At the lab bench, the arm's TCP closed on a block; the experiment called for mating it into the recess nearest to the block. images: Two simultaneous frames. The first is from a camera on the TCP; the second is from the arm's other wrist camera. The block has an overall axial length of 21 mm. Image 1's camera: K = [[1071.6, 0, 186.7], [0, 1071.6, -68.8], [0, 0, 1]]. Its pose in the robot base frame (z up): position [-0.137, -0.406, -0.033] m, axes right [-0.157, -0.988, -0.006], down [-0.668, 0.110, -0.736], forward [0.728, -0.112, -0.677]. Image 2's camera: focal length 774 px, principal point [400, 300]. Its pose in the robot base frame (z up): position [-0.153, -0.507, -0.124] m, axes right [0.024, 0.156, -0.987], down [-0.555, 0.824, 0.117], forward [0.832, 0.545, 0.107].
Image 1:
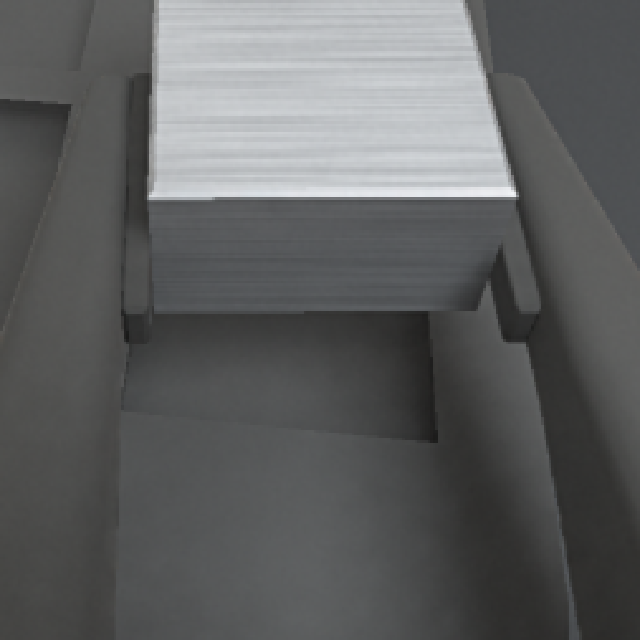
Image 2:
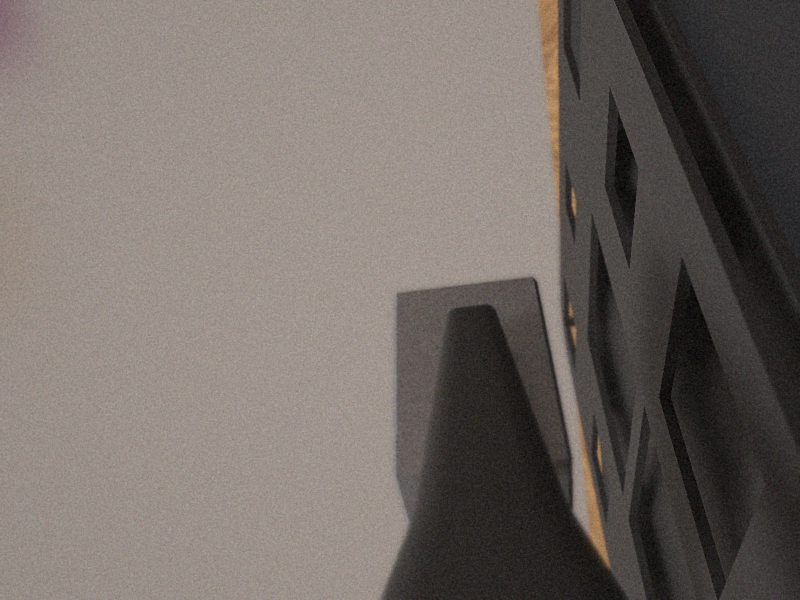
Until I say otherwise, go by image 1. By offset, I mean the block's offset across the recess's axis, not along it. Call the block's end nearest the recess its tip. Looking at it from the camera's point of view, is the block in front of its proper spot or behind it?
behind

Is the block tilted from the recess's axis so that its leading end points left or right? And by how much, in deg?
0°

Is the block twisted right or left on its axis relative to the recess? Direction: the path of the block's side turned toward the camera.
Right

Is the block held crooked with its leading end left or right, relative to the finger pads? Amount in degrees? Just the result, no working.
0°

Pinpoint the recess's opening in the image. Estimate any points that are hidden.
[282, 282]

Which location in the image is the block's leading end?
[302, 178]

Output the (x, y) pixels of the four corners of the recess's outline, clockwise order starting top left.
[157, 152], [419, 173], [437, 443], [119, 411]

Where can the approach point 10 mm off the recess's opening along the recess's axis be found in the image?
[287, 237]

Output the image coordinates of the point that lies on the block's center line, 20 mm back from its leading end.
[315, 59]

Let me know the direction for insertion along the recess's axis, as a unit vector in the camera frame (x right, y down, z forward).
[0.01, 0.74, 0.68]

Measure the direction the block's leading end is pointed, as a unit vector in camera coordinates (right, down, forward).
[0.01, 0.74, 0.68]

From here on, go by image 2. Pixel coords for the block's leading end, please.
[556, 432]

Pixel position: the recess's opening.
[700, 431]

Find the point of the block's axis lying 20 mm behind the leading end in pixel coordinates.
[416, 446]

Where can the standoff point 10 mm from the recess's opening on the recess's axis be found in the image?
[626, 438]

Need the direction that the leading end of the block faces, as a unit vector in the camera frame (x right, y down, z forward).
[0.99, -0.12, -0.11]

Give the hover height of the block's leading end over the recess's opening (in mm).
19.6 mm

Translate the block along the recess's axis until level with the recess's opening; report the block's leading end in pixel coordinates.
[698, 418]

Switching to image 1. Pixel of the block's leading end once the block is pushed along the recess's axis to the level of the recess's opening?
[291, 271]
